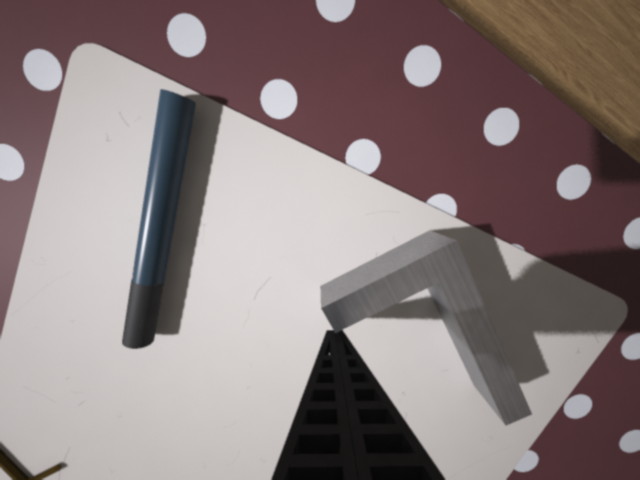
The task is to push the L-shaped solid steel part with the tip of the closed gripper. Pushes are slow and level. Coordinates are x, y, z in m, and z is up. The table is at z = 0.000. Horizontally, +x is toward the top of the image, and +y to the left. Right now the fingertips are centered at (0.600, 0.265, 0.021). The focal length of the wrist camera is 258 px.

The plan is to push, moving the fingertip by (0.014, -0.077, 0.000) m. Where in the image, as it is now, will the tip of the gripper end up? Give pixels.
(475, 311)

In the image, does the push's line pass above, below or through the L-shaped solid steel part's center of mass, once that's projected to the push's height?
Through it

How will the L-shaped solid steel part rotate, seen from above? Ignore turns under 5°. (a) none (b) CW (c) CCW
a
